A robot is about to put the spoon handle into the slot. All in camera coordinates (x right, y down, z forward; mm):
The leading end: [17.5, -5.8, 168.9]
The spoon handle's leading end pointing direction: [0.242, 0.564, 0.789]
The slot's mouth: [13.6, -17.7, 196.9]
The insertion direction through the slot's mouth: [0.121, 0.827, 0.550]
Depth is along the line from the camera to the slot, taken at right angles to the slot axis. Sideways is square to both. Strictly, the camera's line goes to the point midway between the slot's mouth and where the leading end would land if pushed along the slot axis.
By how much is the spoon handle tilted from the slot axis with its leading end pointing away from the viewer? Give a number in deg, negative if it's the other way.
+21
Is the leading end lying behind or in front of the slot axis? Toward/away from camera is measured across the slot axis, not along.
in front
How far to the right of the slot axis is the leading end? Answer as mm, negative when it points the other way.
+5.3
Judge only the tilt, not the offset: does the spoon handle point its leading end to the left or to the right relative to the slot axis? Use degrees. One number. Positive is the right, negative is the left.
+7
